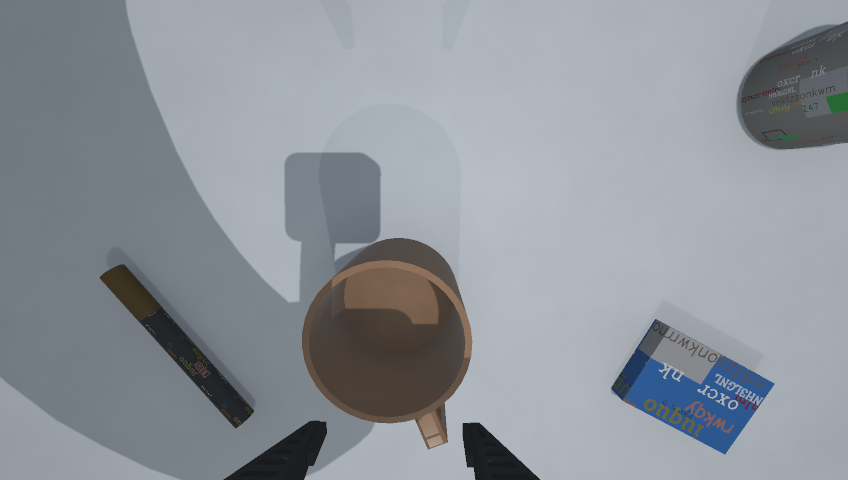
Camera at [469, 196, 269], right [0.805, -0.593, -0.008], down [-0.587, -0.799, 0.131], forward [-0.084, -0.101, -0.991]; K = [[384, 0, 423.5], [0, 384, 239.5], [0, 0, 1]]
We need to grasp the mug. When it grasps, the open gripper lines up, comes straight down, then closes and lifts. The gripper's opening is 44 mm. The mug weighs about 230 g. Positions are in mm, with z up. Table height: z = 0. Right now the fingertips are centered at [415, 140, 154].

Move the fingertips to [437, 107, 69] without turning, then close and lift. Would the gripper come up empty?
No
